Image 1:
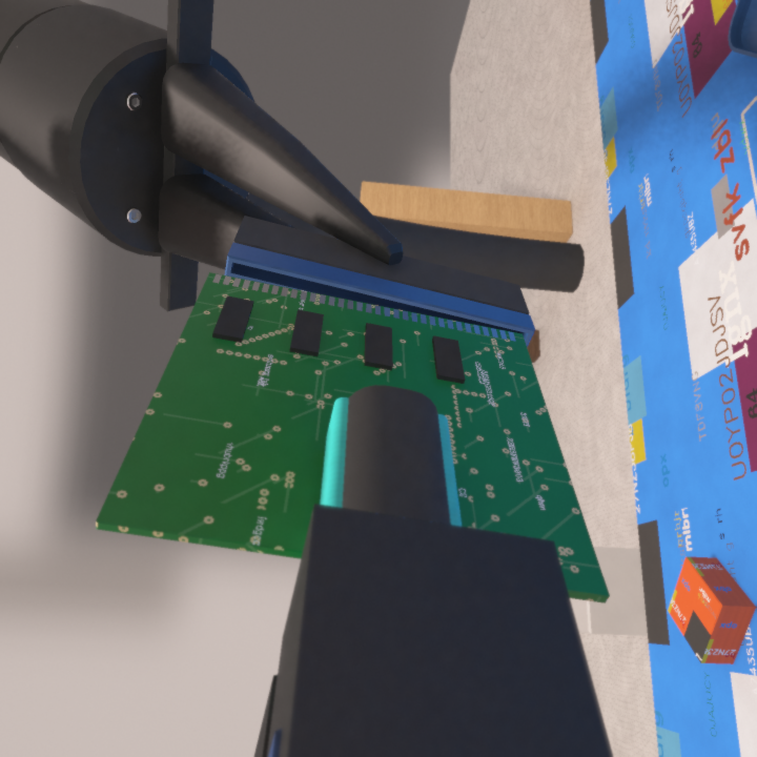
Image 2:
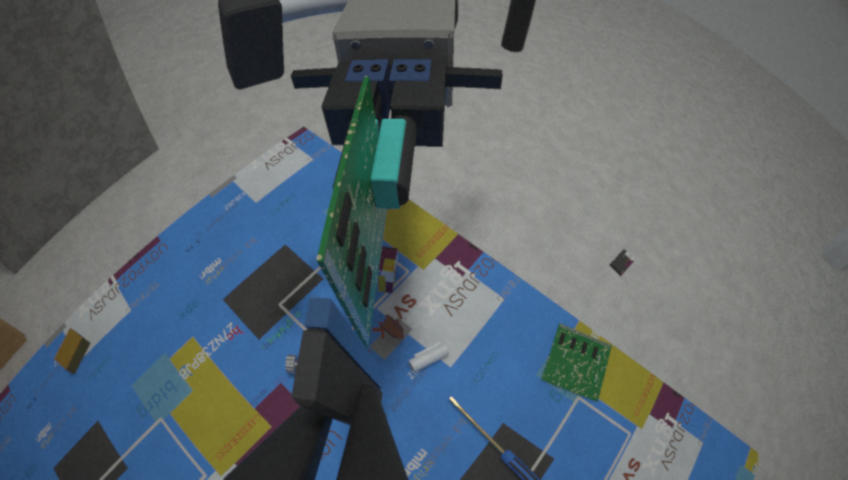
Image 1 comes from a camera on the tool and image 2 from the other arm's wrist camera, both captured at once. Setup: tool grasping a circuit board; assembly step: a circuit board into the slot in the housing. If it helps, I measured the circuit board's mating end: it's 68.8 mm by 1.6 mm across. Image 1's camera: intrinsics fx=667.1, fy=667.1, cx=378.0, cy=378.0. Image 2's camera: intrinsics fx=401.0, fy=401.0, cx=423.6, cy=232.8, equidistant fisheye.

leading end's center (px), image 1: x=369, y=306
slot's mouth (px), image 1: x=384, y=304
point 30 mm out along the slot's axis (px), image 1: x=384, y=380
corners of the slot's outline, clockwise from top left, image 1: x=233, y=262, x=527, y=333, x=523, y=342, x=231, y=273
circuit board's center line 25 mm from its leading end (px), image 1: x=368, y=373
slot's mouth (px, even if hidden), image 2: x=356, y=344
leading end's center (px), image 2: x=348, y=315
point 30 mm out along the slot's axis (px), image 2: x=369, y=257
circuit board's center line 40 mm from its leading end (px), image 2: x=366, y=207
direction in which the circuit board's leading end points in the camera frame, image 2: [-0.07, 0.84, -0.53]
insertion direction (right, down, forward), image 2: [-0.07, 0.84, -0.53]
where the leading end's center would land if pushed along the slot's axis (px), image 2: x=344, y=340
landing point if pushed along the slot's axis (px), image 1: x=370, y=289

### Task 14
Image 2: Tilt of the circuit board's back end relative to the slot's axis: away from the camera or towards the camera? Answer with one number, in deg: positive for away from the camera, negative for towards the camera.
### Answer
0

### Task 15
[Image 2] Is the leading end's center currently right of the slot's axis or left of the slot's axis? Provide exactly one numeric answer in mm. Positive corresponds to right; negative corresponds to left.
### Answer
-4

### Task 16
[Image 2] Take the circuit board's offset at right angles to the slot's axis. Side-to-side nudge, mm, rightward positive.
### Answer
4 mm

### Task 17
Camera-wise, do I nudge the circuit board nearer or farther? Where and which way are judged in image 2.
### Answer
farther

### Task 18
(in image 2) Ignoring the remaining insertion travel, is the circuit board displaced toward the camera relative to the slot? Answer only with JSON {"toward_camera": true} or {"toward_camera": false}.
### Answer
{"toward_camera": true}
